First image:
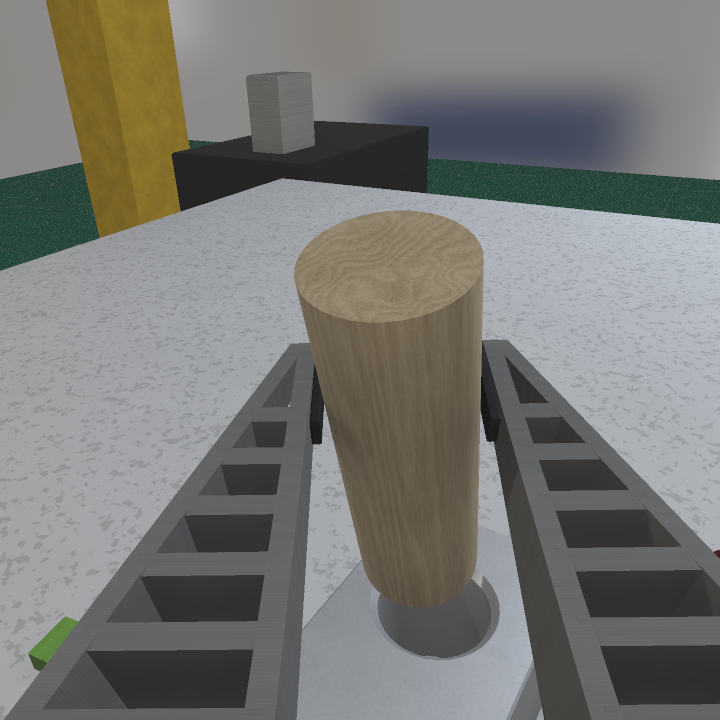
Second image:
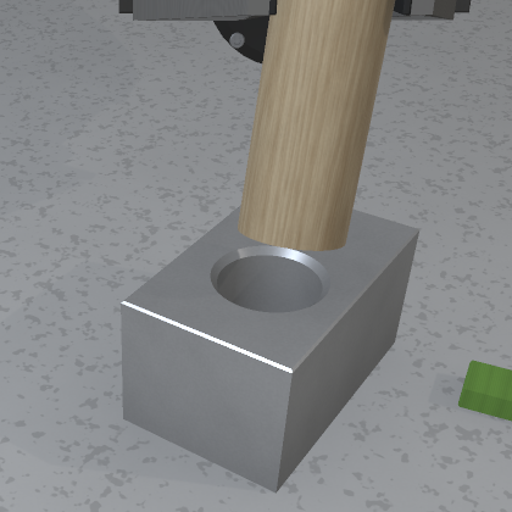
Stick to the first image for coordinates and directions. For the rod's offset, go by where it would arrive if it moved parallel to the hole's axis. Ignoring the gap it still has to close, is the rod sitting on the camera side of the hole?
No
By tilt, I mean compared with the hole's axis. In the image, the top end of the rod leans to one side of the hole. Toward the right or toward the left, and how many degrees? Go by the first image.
Toward the left, 4°
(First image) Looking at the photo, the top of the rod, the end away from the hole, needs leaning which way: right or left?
right
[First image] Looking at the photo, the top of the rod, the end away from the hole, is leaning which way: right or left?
left
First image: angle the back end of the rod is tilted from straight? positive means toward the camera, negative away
+16°
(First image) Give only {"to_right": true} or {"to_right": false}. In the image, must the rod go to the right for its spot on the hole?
{"to_right": true}
